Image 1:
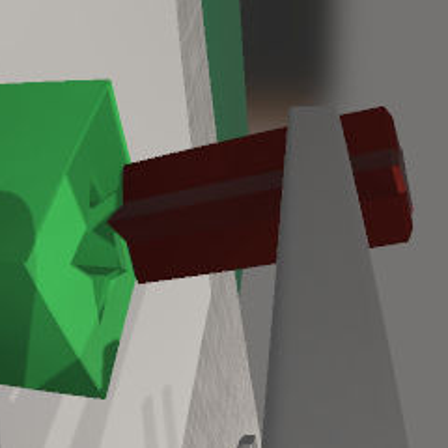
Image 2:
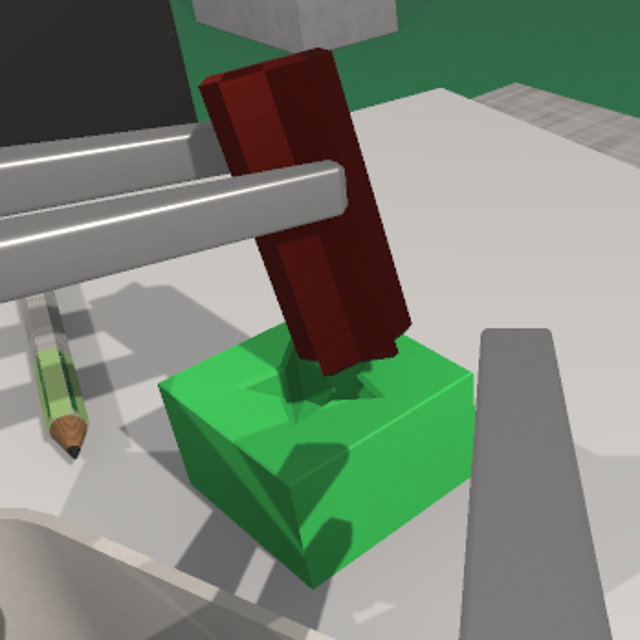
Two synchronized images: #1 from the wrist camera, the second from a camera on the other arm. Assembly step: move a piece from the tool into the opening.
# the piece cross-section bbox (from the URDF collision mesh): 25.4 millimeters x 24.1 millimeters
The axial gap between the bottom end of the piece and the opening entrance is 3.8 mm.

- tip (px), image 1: [135, 225]
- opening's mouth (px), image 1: [104, 242]
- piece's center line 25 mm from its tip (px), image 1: [241, 205]
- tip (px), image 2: [359, 352]
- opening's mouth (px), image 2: [316, 376]
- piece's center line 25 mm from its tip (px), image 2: [321, 238]
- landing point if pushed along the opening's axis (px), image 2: [361, 367]
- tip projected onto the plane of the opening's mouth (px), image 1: [119, 224]
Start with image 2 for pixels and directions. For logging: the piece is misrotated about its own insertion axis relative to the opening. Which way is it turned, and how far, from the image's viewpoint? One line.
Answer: clockwise 15 degrees
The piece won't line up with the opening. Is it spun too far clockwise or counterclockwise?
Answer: It's spun 15° too far clockwise.
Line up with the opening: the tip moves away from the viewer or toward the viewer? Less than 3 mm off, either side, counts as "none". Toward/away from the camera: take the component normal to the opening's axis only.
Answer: none
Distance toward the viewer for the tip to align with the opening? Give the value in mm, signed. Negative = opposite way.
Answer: 1
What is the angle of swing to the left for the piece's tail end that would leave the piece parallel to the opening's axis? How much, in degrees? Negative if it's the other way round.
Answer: -10
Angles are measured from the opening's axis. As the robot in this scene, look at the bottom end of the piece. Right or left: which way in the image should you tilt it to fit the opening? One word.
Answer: left
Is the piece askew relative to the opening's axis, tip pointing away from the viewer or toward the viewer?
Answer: toward
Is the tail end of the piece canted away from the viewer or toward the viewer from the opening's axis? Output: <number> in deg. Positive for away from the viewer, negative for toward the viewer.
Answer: 14
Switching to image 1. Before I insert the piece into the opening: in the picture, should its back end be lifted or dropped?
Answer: Dropped
